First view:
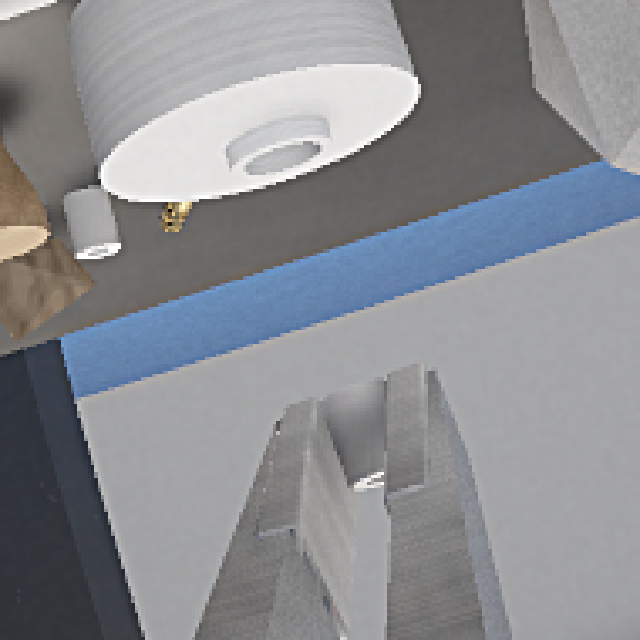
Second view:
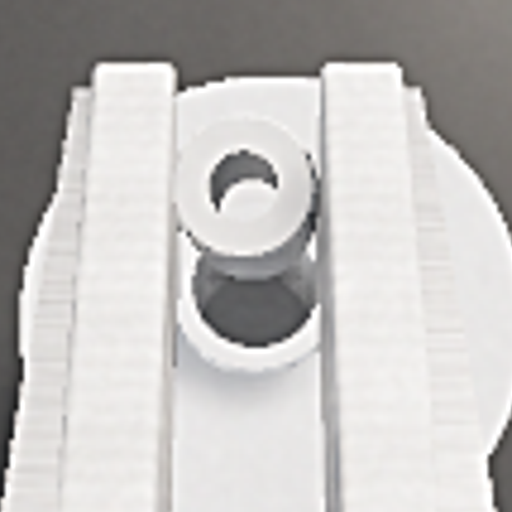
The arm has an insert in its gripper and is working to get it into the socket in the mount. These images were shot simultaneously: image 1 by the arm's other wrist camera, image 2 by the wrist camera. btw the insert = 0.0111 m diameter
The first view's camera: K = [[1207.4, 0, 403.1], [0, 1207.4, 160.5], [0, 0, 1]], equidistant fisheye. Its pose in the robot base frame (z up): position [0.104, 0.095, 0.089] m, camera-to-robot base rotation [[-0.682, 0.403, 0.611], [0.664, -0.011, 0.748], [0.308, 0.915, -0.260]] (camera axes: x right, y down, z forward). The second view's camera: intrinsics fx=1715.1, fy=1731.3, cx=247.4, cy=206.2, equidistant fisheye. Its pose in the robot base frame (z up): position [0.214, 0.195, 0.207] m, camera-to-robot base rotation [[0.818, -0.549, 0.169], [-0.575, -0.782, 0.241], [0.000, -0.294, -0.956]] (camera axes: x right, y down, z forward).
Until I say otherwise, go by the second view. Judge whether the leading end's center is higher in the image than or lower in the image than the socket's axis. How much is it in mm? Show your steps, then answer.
Leading end at [252, 211], socket at [255, 285]
Gap along the axis ≈ 41.5 mm
Pushed straight in, it lands at [251, 326]
Its miss has a component of 41.5 px down in the image
Scale that way ≈ 9.17 px/mm
Offset = 41.5 / 9.17 = 4.5 mm
=> 4.5 mm lower

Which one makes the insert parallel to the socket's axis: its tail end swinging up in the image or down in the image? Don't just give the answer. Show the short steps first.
Leading end at [252, 211]
10 mm back along its center line: [246, 194]
If it were straight, that would be at [252, 174]
The difference has a component of 19.6 px down in the image
At about 12.39 px/mm, that's 19.6 / 12.39 = 1.6 mm
Its tail end leans asin(1.6 / 10) = 9° that way, so its leading end points up in the image
=> Up

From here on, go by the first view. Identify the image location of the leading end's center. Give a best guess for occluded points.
[354, 393]

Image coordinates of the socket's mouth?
[282, 158]

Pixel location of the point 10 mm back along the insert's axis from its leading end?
[374, 452]

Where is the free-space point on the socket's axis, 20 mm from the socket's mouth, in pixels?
[317, 270]

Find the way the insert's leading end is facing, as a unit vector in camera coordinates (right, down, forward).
[-0.32, -0.85, 0.41]

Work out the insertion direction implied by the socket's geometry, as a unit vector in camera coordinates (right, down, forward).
[-0.31, -0.92, 0.26]

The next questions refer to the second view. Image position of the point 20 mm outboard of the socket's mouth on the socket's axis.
[256, 232]

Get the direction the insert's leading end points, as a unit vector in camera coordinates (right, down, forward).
[0.05, 0.14, 0.99]

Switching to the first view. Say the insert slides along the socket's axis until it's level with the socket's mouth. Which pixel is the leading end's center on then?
[278, 151]
